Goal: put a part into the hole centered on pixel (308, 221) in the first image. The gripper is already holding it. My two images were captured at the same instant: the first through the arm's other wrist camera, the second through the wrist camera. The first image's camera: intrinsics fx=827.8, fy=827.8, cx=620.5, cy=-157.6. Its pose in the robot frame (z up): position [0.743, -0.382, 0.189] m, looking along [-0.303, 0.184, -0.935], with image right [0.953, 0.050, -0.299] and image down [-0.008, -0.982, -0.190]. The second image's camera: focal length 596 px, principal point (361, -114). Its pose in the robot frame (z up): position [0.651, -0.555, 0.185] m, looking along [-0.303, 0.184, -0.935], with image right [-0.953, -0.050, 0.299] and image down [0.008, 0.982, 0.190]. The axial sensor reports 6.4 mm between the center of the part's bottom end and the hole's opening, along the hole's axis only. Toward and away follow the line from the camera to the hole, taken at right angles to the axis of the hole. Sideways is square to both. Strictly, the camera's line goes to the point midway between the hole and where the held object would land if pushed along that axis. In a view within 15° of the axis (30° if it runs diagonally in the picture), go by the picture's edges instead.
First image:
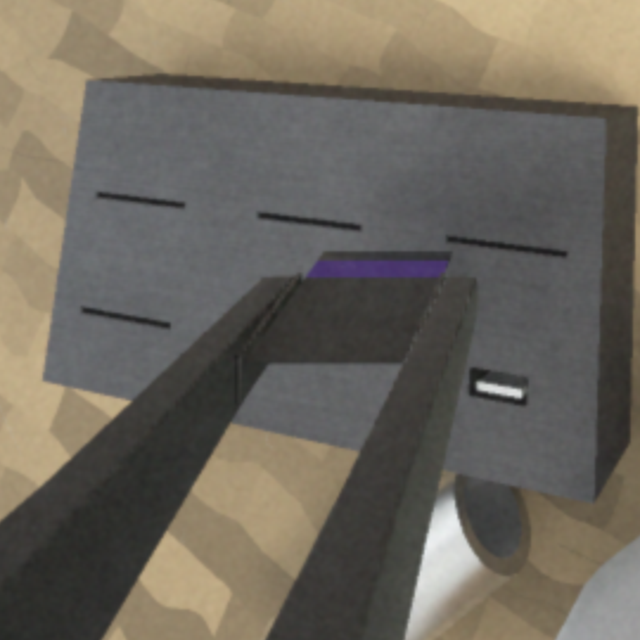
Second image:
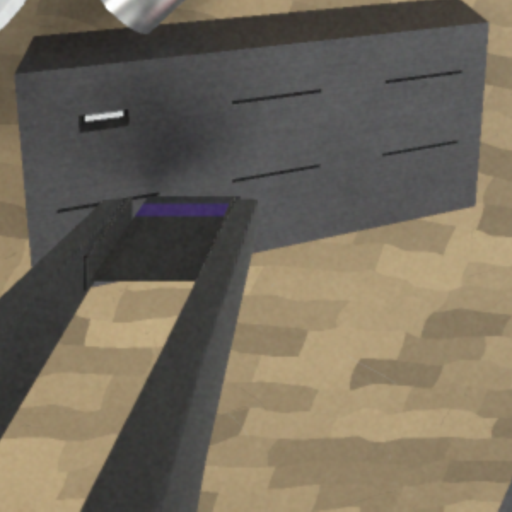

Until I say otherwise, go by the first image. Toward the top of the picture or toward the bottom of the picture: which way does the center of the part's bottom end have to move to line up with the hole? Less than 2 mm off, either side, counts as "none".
up
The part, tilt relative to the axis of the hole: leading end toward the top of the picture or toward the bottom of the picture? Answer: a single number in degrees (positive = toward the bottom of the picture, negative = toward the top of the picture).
-17
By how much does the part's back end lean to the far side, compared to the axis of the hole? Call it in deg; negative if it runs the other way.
-12
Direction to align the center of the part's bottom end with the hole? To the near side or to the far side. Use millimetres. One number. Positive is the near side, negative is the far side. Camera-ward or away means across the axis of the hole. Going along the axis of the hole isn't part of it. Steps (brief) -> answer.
The first image: leading end at (388, 252), hole at (308, 221)
The second image: leading end at (194, 197), hole at (277, 173)
Let g be the gap along the axis, d the offset away from the first image's camera, and s the offset downward in the first image
s ≈ 12.0 mm
In the first image it looks -13.3 mm out along the axis: 0.62 g + 0.78 d - 0.04 s = -13.3
In the second image it looks -23.6 mm across the axis (right is positive): 0.98 d - 0.2 s = -23.6
Solving: g = 6.5 mm, d = -21.6 mm
Answer: -21.6
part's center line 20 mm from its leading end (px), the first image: (357, 307)
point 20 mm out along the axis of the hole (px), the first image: (242, 245)
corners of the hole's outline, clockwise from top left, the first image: (259, 212), (360, 225), (359, 231), (258, 217)
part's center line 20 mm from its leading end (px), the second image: (171, 239)
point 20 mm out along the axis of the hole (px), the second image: (289, 220)
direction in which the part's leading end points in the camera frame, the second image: [0.00, 0.00, 1.00]
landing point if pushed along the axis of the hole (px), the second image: (193, 182)
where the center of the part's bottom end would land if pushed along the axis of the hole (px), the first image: (405, 244)
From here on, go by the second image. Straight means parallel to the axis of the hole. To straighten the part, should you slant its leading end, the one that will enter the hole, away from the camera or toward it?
toward
